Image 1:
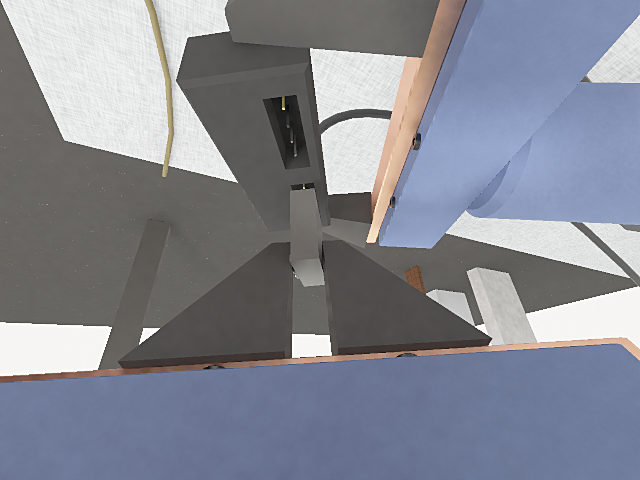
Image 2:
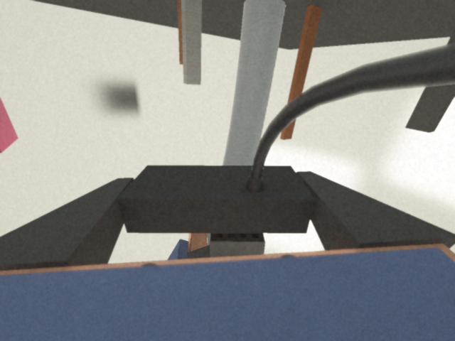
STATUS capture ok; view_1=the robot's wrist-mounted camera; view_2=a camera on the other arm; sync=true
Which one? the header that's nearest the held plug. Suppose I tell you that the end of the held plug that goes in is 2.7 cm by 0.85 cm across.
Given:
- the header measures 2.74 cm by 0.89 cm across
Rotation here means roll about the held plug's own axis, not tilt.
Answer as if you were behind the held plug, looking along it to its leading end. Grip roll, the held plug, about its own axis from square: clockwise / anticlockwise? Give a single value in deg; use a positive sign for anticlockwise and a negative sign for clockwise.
+7

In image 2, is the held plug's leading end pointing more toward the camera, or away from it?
Toward

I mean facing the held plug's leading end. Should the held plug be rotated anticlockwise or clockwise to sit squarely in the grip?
Anticlockwise
